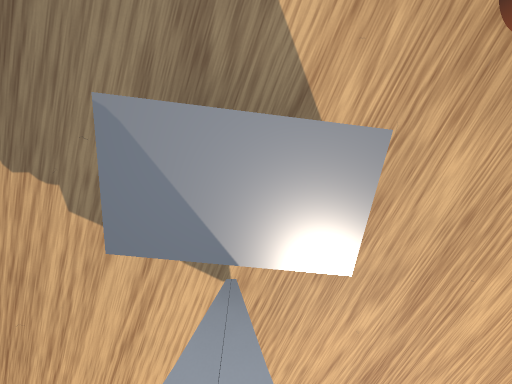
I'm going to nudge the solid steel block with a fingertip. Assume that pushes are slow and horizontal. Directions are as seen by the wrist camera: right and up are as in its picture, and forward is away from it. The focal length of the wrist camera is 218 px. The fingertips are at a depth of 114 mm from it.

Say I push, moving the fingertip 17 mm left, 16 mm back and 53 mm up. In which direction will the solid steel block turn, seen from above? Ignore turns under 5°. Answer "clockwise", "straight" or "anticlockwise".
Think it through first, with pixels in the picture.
The push goes from (232, 287) to (189, 185).
In the picture, it goes mostly up.
The center of mass is at (243, 175). Projected to the push's height, it's at (244, 166).
The push's line passes left of the center of mass.
Pushing up, left of the center of mass, turns it clockwise.
Answer: clockwise

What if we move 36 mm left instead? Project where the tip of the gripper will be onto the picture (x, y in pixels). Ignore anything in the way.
(164, 287)

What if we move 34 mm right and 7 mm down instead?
(297, 301)

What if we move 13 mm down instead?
(232, 311)
